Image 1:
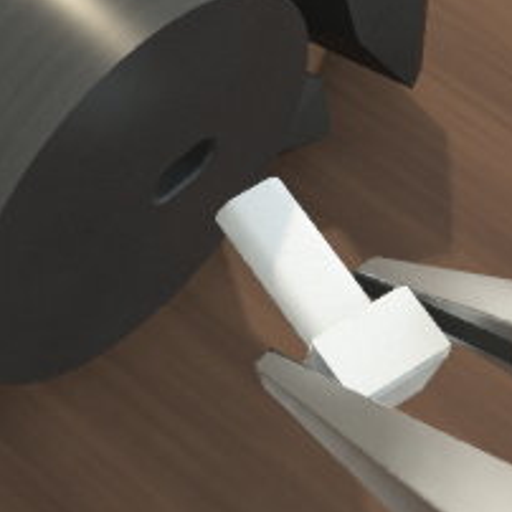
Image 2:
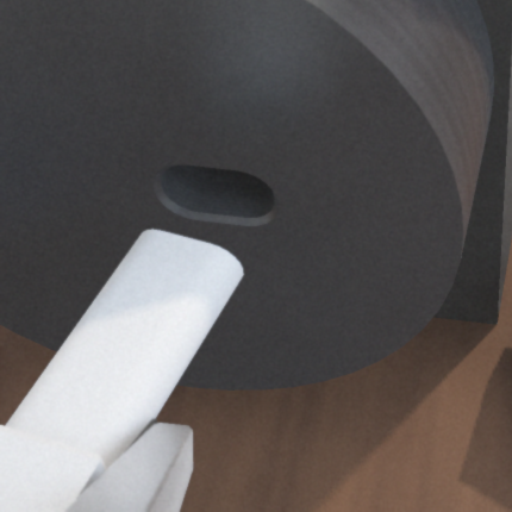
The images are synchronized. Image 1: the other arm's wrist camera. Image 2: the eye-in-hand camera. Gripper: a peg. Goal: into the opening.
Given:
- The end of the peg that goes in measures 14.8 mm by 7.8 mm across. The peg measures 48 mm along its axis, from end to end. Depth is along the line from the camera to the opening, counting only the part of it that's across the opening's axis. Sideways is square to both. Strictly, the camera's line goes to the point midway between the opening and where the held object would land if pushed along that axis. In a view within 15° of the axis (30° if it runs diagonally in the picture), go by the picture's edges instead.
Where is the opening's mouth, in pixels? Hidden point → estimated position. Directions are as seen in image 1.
(184, 171)
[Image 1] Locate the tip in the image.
(247, 199)
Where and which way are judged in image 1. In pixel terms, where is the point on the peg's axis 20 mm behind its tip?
(306, 279)
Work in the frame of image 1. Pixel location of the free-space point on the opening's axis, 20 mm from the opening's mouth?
(255, 232)
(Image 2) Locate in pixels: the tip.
(191, 255)
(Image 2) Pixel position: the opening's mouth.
(216, 196)
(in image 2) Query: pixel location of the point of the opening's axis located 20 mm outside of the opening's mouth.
(169, 301)
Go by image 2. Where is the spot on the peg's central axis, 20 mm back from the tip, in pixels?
(110, 379)
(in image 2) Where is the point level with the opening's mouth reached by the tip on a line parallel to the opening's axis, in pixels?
(226, 177)
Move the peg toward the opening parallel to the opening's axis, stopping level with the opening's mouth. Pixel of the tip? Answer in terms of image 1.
(192, 152)
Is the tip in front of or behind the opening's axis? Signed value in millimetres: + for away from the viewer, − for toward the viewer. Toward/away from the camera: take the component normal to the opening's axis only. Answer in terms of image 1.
-2.7
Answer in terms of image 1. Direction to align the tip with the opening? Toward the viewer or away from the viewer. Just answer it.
Away
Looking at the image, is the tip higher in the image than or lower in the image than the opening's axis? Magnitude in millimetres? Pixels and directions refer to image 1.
3.7 mm higher
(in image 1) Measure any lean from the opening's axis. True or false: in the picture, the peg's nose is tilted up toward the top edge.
True
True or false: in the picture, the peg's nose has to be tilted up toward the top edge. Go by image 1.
False
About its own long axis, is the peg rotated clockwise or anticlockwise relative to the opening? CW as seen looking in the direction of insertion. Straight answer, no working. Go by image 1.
Anticlockwise
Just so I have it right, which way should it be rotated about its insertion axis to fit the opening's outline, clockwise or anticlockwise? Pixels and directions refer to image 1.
Clockwise
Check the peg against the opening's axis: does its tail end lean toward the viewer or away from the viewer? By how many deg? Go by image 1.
1° toward
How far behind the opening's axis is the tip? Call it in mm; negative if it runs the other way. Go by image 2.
-4.6
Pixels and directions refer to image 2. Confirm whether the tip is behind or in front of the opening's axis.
In front
